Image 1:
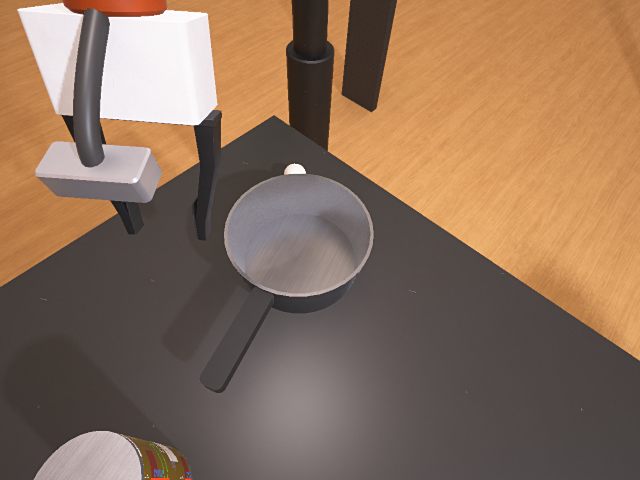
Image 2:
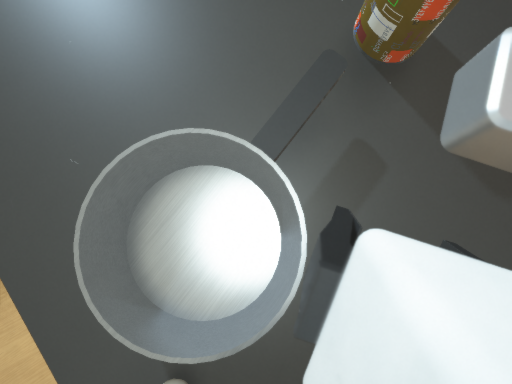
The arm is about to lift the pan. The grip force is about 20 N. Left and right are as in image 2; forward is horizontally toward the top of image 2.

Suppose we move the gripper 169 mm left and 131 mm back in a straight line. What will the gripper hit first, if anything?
Nothing
